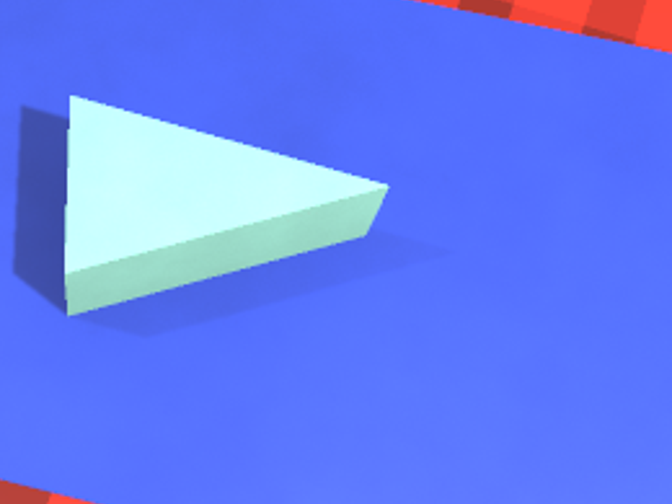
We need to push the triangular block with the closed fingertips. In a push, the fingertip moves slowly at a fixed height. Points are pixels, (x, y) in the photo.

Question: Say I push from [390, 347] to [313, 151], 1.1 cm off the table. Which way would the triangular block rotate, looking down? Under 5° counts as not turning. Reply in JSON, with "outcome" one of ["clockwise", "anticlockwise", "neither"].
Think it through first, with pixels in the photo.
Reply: In the photo, it goes mostly up.
The center of mass is at [171, 209]. Projected to the push's height, it's at [170, 215].
The push's line passes right of the center of mass.
Pushing up, right of the center of mass, turns it counterclockwise.
Answer: {"outcome": "anticlockwise"}
